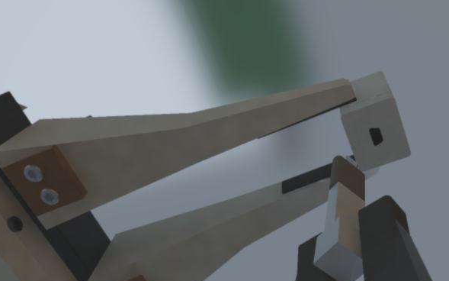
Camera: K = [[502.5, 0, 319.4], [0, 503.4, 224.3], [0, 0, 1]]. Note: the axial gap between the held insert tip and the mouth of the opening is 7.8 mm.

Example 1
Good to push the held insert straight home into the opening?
No. Tilt the held insert's tail end 5° right and 4° towards the camera, pivoting on its tip. Turn it 30° clockwise, as seen from its tail end. Shift the held insert 9 mm right and 3 mm towards the camera. Then slide it straight in.
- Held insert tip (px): (349, 161)
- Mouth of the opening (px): (376, 136)
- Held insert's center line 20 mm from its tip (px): (347, 196)
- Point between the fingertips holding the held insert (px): (350, 230)
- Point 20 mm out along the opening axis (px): (383, 161)
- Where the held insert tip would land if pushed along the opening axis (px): (348, 151)
